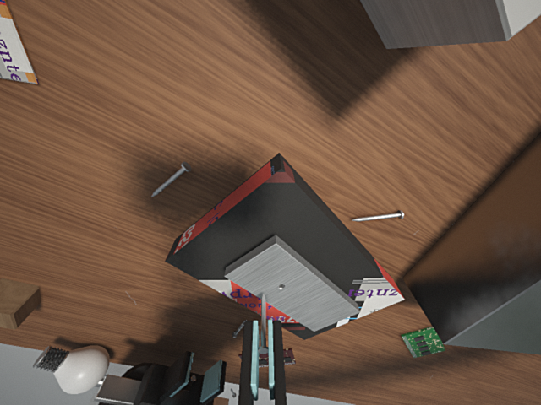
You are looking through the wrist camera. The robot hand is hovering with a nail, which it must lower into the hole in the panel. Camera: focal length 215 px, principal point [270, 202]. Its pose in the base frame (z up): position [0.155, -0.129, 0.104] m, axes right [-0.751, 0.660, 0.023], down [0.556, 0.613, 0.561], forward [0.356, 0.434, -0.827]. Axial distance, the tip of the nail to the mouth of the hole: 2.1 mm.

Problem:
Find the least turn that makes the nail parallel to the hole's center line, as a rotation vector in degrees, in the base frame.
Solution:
[0, 0, 0]

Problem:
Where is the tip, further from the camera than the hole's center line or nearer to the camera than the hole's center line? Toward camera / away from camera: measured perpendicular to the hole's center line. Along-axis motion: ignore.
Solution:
further

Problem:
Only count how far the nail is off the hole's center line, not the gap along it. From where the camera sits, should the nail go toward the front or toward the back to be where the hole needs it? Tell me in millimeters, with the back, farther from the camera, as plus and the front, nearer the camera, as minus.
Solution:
-3.1 mm

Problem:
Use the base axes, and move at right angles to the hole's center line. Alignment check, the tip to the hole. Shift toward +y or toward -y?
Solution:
+y

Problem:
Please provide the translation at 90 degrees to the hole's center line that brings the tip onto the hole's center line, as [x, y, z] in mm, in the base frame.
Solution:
[-10.1, 4.4, 0.0]

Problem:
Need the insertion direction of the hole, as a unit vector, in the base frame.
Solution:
[0.00, 0.00, -1.00]

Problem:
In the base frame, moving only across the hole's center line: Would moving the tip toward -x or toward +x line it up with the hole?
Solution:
-x

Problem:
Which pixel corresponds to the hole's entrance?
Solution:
[281, 286]

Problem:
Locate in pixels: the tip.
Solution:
[263, 293]

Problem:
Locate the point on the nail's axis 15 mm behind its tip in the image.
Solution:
[263, 319]

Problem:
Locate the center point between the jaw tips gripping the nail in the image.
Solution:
[263, 329]

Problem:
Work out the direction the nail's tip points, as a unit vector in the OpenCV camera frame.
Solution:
[-0.02, -0.56, 0.83]

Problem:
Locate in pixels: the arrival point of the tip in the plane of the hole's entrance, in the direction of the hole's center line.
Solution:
[263, 290]

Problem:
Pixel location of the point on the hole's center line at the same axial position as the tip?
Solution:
[281, 289]
